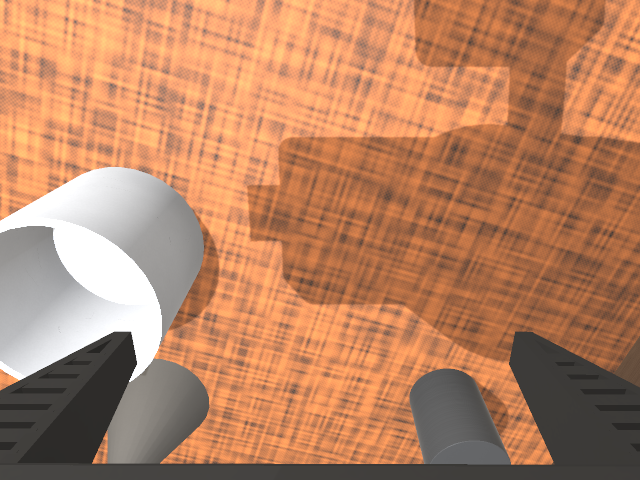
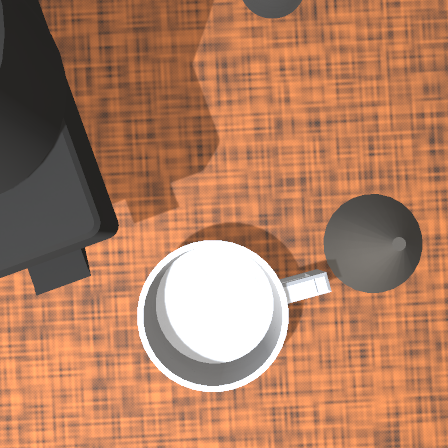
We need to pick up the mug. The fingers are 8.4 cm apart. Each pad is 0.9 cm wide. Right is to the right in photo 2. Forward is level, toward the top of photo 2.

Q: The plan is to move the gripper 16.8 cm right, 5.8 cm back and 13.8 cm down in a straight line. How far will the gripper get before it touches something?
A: About 13.4 cm
